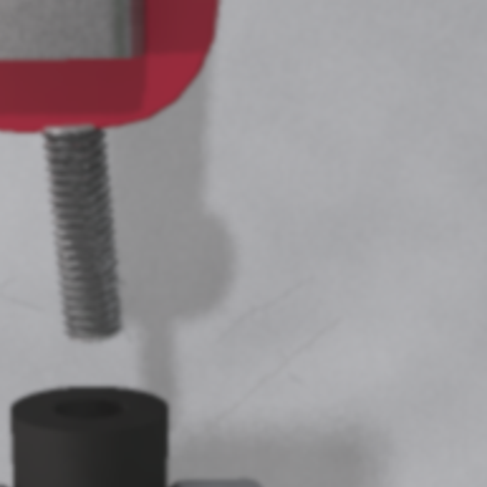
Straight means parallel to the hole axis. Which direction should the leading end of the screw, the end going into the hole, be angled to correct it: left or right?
left
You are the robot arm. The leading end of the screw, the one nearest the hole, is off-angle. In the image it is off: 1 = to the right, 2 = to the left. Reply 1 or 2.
1
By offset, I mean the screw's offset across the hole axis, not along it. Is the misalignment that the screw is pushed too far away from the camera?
Yes
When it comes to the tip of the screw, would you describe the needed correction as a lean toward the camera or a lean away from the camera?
Toward
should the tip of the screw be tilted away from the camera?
no
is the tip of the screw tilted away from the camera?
yes
